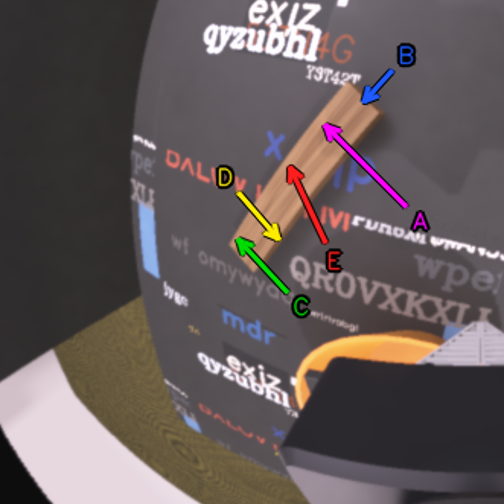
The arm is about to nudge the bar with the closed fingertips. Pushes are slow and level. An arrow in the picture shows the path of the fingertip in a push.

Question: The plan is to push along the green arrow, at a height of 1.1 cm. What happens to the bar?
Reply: It slides, and turns clockwise by about 15° (seen from above).
